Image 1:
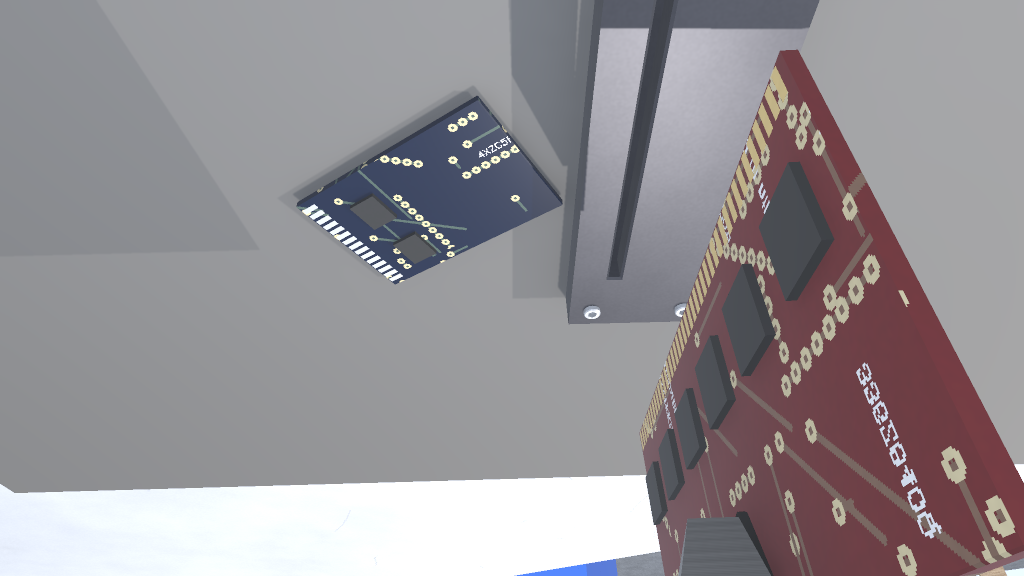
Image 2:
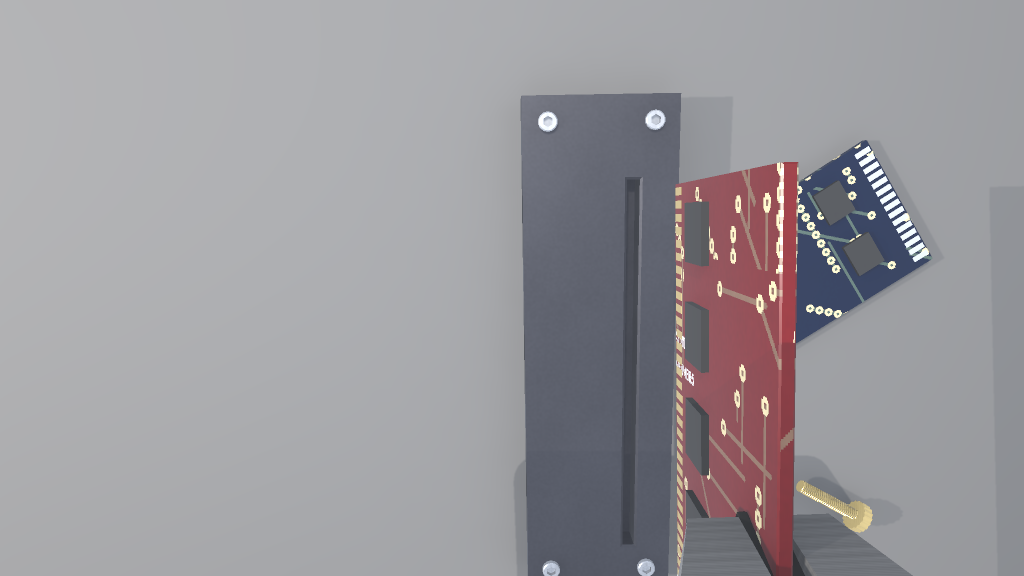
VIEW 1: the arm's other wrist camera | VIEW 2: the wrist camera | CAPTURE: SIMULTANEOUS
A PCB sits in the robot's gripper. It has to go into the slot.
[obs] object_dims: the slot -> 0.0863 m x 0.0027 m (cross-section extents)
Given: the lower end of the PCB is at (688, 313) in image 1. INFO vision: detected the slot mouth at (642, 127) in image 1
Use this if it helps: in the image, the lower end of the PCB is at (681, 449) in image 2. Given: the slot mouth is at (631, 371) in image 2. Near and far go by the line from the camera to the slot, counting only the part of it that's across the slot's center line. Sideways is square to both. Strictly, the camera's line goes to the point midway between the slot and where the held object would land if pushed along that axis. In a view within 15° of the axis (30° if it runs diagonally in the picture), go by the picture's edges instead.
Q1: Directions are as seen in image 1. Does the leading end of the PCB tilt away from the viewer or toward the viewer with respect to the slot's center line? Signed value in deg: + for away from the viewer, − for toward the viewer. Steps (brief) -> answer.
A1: If it were straight, the PCB would be seen about 55° from end-on
It's seen about 59° from end-on
Its tail end leans 59 - 55 = 4° away from the viewer, so its leading end points toward the viewer
Answer: -4

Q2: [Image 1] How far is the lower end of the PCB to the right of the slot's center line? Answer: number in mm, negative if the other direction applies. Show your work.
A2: Leading end at (688, 313), slot at (642, 127)
Gap along the axis ≈ 42.2 mm
Pushed straight in, it lands at (641, 128)
Its miss has a component of 1.4 px to the left
Scale that way ≈ 5.65 px/mm
Offset = 1.4 / 5.65 = 0.2 mm
Answer: -0.2

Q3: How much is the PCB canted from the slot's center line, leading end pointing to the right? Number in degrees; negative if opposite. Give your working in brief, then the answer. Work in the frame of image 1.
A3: Leading end at (688, 313)
20 mm back along its center line: (722, 448)
If it were straight, that would be at (721, 444)
The difference has a component of 0.3 px to the right
At about 8.44 px/mm, that's 0.3 / 8.44 = 0.0 mm
Its tail end leans asin(0.0 / 20) = 0° that way
Answer: 0

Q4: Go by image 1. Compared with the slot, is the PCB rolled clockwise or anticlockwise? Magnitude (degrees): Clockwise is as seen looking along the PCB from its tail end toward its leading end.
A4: anticlockwise, 1°
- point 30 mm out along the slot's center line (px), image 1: (673, 247)
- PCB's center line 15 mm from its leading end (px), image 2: (707, 488)
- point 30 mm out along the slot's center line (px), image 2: (662, 422)
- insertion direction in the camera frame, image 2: [-0.01, -0.17, 0.98]
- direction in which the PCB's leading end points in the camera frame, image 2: [0.02, -0.11, 0.99]
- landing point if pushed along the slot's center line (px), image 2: (631, 370)
